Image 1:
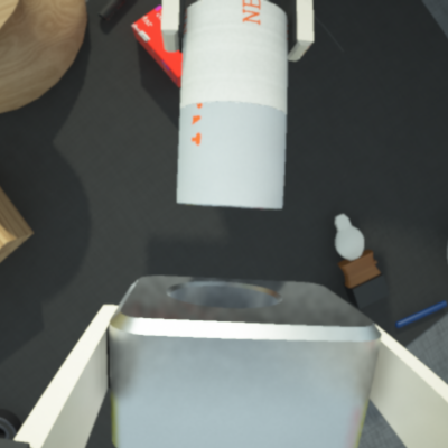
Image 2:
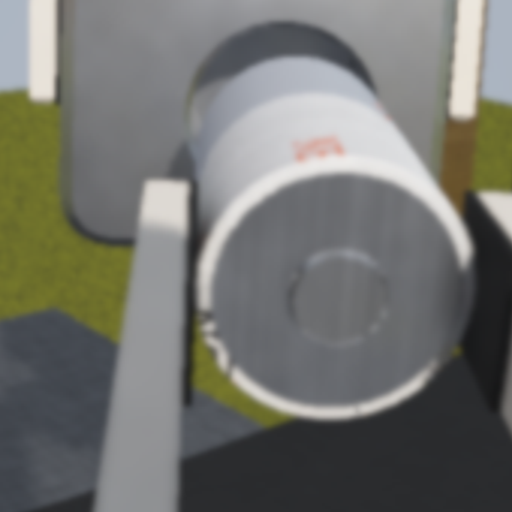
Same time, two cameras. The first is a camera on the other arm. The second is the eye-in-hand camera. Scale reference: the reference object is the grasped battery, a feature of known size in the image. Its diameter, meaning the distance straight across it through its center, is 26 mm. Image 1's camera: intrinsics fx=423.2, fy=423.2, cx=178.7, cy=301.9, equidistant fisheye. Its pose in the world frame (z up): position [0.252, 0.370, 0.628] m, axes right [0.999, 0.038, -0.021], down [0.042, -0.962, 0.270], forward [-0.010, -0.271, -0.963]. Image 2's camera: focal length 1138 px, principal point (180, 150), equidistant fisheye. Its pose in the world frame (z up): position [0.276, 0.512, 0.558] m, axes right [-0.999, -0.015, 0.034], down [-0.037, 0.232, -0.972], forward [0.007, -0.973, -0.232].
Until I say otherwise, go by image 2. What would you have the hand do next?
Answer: It's lined up and straight, so guide it straight in.
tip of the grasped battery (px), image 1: (229, 206)
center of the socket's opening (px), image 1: (224, 293)
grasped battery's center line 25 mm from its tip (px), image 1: (233, 106)
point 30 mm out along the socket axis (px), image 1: (230, 174)
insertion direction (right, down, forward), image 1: [-0.04, 0.97, 0.24]
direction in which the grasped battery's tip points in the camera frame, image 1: [-0.04, 0.97, 0.24]
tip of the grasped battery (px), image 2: (294, 152)
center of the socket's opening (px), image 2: (282, 117)
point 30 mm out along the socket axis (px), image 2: (298, 172)
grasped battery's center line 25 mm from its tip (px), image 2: (312, 210)
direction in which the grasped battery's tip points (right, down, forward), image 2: [0.02, -0.26, 0.97]
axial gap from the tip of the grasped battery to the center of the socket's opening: 22.1 mm
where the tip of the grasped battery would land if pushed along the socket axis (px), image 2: (282, 114)
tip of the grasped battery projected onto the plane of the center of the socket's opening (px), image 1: (224, 293)

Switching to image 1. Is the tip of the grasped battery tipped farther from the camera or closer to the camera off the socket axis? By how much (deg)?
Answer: 0°

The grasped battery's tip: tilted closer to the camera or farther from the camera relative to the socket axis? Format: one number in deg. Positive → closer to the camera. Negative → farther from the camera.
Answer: 0
